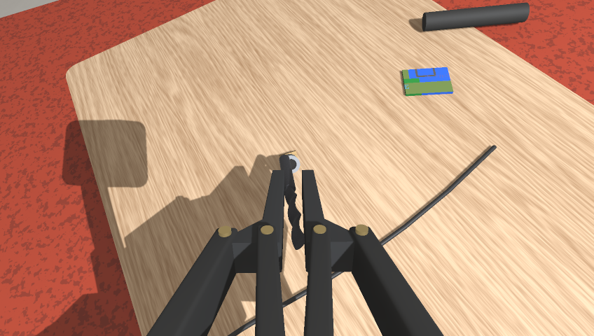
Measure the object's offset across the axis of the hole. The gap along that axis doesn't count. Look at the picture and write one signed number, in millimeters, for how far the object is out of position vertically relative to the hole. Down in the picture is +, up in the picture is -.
-4 mm
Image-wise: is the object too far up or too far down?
Too far up
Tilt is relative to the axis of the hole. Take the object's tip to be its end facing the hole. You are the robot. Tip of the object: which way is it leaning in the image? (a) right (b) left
b
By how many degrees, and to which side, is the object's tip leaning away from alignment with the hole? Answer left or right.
4 degrees, left
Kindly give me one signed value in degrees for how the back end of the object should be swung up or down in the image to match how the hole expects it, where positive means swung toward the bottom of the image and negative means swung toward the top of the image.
-26°
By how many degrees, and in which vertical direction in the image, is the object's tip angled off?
26° up
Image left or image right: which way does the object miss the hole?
Image left
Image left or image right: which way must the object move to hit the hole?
Image right
